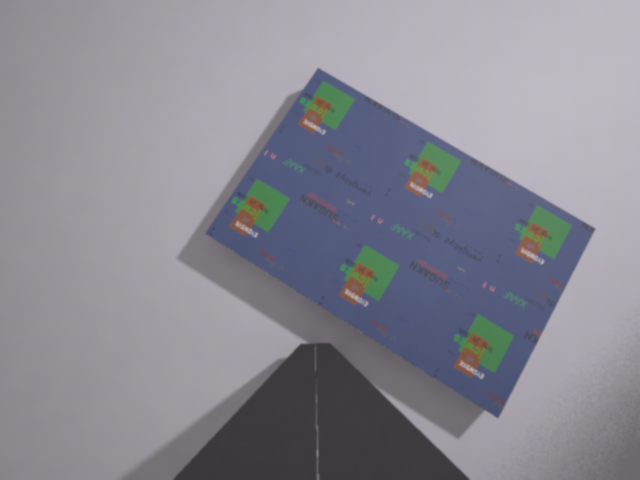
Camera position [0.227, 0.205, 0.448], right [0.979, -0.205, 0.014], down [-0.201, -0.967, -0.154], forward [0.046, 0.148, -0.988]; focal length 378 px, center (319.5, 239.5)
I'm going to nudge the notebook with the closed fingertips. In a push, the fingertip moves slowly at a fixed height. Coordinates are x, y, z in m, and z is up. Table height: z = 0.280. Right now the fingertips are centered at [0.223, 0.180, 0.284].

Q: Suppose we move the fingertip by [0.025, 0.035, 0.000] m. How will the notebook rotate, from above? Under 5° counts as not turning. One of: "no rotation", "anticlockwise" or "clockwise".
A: clockwise

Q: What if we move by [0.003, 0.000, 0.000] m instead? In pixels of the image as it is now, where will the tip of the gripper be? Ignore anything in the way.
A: [323, 359]

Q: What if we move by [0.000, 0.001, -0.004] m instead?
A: [315, 357]
